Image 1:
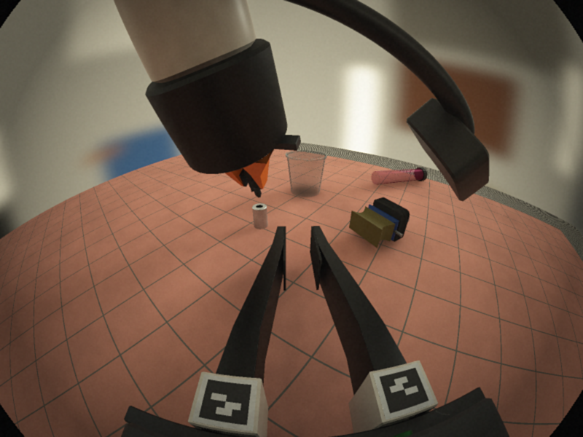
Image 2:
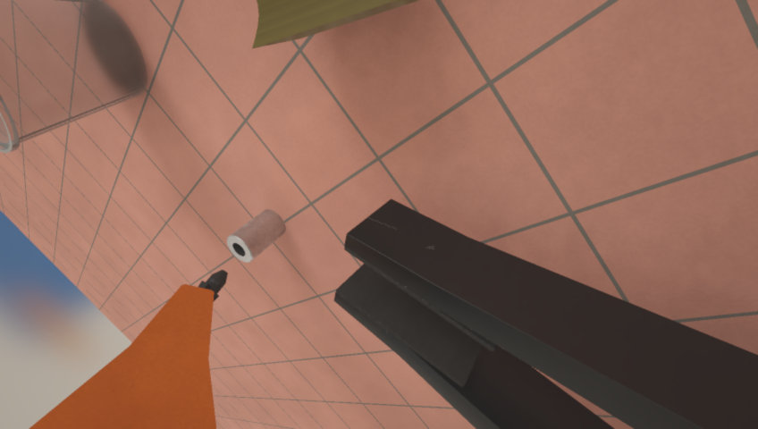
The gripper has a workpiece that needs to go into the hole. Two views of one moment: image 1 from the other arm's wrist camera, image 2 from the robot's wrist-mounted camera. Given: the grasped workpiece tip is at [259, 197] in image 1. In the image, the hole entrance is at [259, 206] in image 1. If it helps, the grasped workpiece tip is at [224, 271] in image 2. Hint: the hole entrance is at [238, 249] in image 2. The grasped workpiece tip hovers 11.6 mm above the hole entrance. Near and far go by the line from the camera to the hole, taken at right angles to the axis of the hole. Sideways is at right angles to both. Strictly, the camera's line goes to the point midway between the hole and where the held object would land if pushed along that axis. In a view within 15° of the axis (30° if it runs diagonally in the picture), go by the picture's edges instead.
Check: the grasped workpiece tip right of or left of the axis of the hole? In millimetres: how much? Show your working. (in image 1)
Tip at [259, 197], hole at [259, 206]
Gap along the axis ≈ 11.6 mm
Pushed straight in, it lands at [260, 208]
Its miss has a component of 0.7 px right
Scale that way ≈ 1.1 px/mm
Offset = 0.7 / 1.1 = 0.6 mm
Answer: 0.6 mm right

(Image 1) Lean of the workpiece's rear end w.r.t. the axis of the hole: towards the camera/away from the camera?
towards

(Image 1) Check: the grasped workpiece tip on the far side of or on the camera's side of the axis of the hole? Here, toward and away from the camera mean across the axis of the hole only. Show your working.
Image 1: tip at [259, 197], hole at [259, 206]
Image 2: tip at [224, 271], hole at [238, 249]
Let g be the gap along the axis, d the offset away from image 1's camera, and s the offset to the right in image 1
s ≈ 0.6 mm
In image 1 it looks 8.2 mm out along the axis: 0.89 g + 0.45 d = 8.2
In image 2 it looks 3.2 mm across the axis (down is positive): -0.73 d - 0.68 s = 3.2
Solving: g = 11.7 mm, d = -4.9 mm
Answer: camera's side
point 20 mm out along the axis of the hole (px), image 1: [257, 186]
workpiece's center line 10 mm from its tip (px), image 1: [255, 187]
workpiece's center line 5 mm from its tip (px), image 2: [215, 283]
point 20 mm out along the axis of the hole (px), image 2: [196, 283]
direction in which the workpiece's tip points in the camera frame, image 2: [0.41, -0.70, 0.59]
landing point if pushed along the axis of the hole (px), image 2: [247, 252]

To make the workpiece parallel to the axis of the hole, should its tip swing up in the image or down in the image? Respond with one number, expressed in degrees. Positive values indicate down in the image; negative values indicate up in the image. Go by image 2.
12

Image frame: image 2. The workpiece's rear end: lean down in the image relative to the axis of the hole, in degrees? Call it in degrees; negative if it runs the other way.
12
